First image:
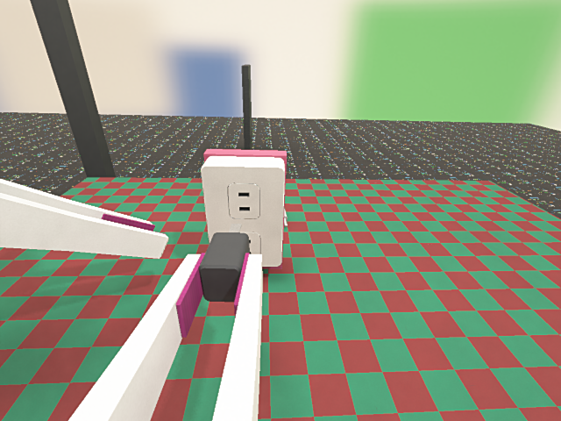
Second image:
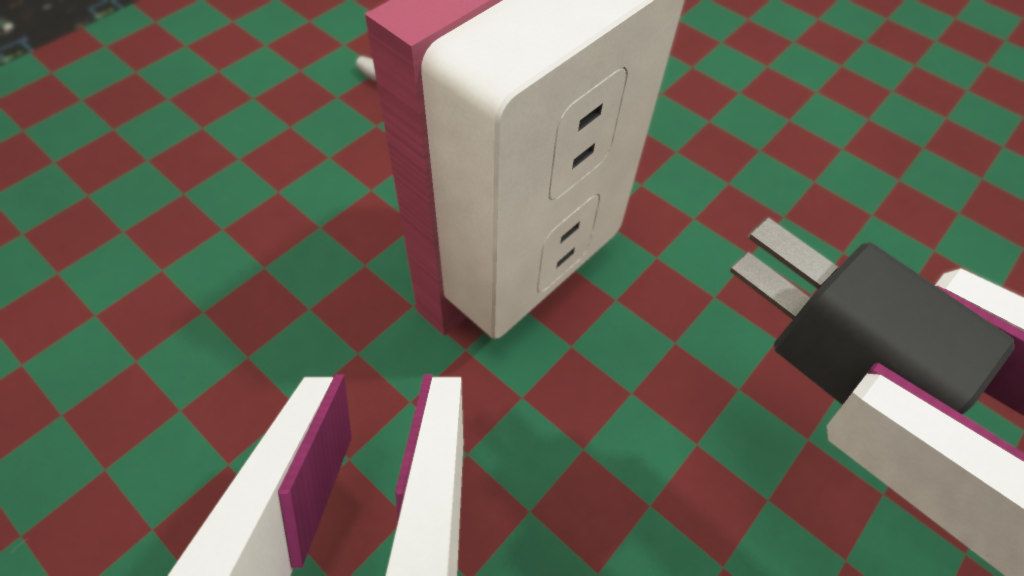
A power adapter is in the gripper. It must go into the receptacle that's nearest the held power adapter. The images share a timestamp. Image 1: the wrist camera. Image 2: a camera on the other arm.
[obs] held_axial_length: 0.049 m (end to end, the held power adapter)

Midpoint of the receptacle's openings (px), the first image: x=244, y=201
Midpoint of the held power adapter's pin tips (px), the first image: x=237, y=232
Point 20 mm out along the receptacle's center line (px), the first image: x=241, y=214
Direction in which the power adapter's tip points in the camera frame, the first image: [0.03, -0.49, 0.87]
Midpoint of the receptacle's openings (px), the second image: x=586, y=137
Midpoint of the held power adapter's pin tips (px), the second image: x=747, y=244
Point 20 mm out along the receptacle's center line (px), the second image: x=652, y=181
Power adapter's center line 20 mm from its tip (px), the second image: x=826, y=303
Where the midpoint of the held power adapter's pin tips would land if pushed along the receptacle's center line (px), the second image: x=586, y=136
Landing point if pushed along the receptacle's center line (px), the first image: x=244, y=201
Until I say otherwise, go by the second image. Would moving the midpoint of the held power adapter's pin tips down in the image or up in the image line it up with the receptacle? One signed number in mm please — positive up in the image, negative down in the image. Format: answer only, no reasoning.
-0.1
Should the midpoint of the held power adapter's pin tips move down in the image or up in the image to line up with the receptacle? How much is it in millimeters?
Down, 0.1 mm
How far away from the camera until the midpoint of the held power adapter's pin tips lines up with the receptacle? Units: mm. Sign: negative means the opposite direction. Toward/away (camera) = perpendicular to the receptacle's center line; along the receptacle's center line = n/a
0.2
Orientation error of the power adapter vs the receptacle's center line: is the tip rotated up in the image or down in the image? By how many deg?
Up, 2°
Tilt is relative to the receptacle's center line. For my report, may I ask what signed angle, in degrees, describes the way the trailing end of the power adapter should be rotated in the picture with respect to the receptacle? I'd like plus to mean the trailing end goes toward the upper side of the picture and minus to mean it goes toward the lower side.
+2°
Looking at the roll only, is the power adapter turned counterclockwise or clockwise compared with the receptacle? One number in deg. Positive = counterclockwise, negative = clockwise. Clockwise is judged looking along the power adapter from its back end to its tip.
2
